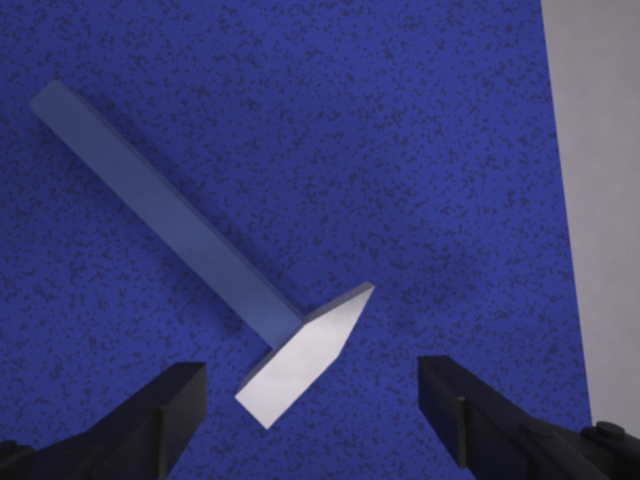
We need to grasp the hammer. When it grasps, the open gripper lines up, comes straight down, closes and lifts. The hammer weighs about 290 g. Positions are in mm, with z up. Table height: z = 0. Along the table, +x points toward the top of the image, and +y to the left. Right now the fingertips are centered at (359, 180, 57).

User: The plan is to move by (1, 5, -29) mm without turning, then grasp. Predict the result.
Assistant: The fingers miss it, and close on air.

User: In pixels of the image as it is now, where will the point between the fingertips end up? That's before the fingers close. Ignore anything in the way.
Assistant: (301, 356)

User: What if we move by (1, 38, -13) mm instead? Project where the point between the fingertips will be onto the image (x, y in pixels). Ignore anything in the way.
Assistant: (220, 370)

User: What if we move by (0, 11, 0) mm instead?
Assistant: (282, 384)

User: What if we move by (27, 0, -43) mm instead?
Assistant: (312, 295)

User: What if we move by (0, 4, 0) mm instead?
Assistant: (301, 384)

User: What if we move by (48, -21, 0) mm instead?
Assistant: (369, 255)

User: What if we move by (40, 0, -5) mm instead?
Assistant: (313, 277)
